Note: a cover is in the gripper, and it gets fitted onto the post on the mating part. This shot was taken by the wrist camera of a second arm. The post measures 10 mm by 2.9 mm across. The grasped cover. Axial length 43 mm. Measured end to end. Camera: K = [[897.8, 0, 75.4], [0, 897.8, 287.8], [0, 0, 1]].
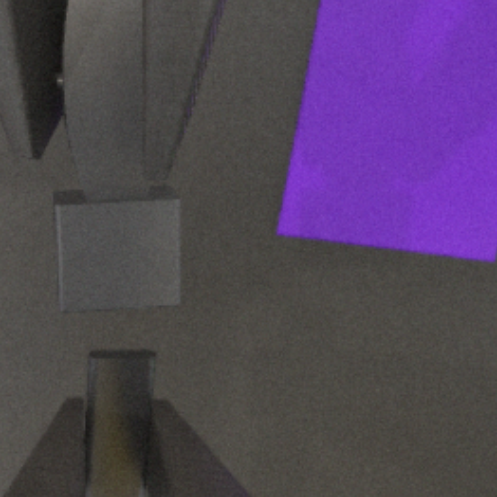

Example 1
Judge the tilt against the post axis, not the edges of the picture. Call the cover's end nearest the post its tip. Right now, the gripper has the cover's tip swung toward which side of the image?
Right
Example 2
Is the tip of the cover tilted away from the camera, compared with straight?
No
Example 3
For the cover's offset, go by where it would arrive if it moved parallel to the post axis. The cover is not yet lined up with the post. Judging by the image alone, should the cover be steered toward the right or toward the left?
Toward the right
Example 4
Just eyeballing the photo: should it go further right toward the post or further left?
It should go further right.
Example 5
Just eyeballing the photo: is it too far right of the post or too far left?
It's too far left.
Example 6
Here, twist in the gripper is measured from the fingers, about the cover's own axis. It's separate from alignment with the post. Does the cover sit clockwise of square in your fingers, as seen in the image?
No
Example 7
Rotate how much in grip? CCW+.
-21°
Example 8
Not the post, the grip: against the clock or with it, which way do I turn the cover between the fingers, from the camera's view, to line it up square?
with
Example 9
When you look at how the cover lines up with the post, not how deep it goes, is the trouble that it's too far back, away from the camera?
No
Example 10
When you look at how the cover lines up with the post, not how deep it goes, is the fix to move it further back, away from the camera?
Yes
